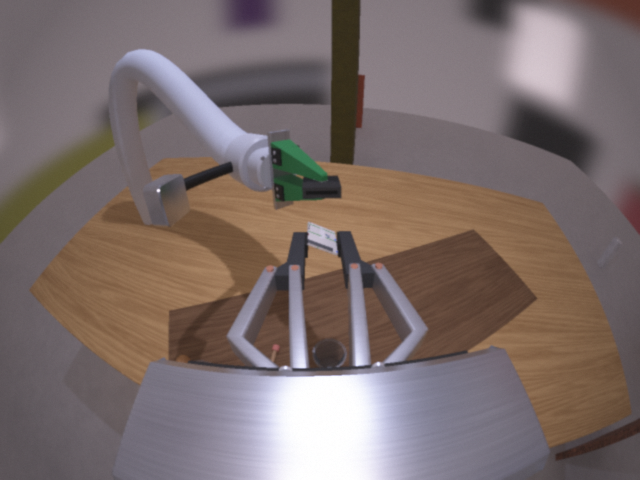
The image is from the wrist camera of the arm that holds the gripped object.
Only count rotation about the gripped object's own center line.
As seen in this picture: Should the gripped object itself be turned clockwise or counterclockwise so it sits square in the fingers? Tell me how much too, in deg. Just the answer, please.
25° counterclockwise

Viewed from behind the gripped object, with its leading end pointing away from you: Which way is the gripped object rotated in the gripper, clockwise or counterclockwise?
clockwise

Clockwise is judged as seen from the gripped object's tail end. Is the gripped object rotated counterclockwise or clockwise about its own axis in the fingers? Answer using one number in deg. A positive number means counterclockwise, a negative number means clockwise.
-25
